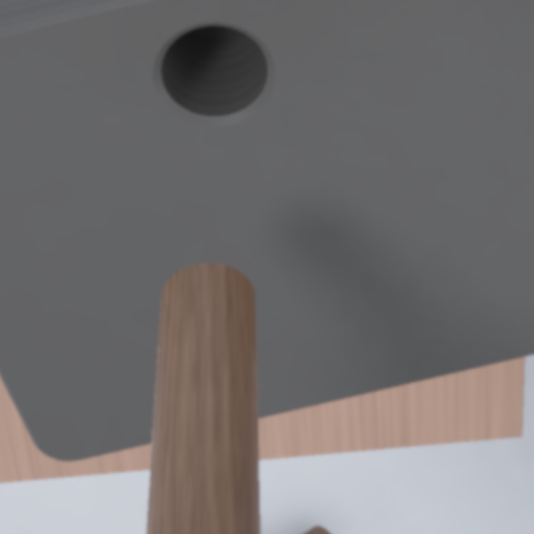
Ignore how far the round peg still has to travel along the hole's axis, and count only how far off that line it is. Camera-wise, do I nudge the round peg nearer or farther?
nearer
